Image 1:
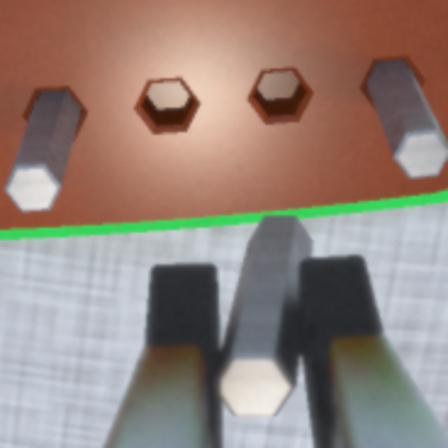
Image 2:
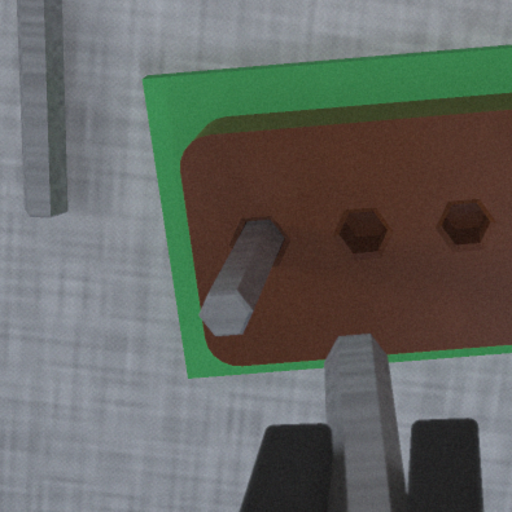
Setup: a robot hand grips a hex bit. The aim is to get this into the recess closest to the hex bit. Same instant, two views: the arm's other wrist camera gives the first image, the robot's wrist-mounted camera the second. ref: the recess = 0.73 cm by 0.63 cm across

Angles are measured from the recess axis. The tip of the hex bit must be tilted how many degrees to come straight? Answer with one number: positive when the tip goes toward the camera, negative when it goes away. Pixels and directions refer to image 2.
-3°
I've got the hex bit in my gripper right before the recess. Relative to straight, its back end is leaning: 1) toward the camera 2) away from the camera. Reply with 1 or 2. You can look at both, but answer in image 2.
2
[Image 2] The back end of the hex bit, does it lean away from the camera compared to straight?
Yes
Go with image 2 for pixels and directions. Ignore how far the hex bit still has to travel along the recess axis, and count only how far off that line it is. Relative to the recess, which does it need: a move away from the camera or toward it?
away
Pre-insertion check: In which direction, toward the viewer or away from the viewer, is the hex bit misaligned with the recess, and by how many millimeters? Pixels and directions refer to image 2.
Toward the viewer, 1.6 mm
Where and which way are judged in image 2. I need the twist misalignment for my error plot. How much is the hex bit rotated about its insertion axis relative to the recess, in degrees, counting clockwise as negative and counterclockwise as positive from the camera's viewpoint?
-3°
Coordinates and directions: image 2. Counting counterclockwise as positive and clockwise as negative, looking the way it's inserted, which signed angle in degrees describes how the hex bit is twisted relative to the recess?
-3°
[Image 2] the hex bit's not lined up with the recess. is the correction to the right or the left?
to the left
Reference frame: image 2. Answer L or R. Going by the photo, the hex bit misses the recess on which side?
R
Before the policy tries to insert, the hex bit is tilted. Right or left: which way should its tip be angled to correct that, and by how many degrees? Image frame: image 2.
Right, 7 degrees
